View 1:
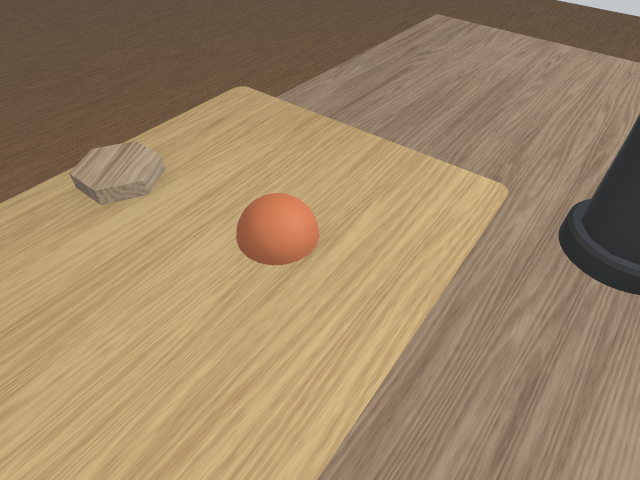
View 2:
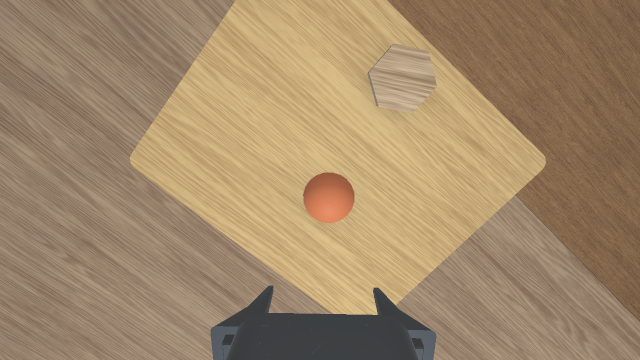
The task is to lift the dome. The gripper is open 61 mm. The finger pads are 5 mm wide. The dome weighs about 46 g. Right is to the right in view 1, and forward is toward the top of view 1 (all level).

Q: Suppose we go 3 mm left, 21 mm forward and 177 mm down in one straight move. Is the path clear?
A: Yes.
